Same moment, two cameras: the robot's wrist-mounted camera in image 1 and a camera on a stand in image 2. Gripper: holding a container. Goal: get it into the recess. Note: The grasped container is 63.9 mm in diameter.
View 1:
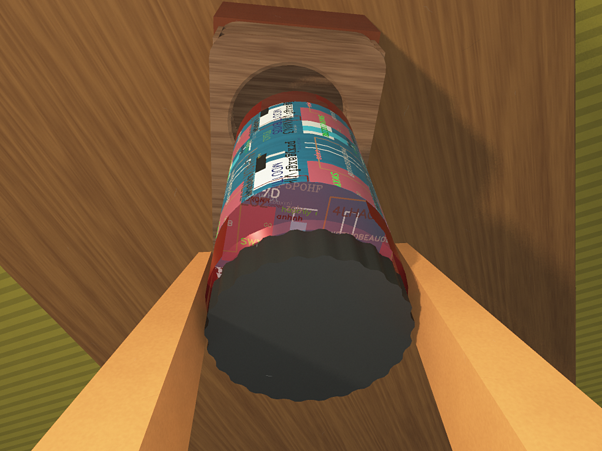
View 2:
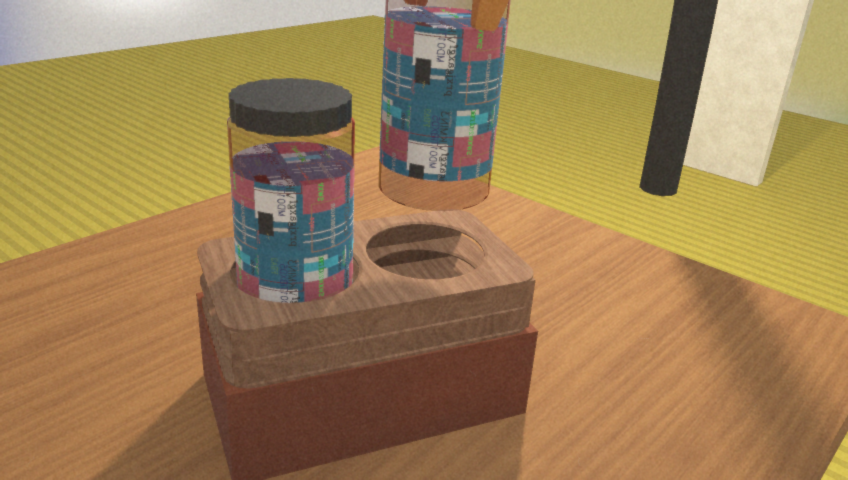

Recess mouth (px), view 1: [289, 125]
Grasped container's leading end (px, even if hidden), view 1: [295, 149]
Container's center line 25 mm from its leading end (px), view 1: [296, 170]
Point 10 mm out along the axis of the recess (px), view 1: [289, 131]
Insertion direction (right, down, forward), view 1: [-0.05, -0.57, 0.82]
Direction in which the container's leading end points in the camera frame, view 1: [-0.04, -0.56, 0.83]
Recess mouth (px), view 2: [425, 248]
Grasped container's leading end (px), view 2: [433, 189]
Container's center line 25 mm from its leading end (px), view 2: [436, 148]
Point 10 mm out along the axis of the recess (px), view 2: [426, 233]
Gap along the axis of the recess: 38.6 mm
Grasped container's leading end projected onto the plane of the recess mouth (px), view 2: [429, 249]
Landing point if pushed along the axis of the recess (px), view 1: [292, 122]
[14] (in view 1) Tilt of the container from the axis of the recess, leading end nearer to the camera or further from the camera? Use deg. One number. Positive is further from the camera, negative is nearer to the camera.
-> 1
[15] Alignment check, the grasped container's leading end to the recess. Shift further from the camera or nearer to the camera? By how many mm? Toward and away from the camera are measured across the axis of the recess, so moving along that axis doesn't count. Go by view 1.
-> 1.8 mm further
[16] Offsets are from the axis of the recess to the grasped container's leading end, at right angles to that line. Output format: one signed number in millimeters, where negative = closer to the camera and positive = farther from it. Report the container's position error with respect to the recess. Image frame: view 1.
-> -1.8
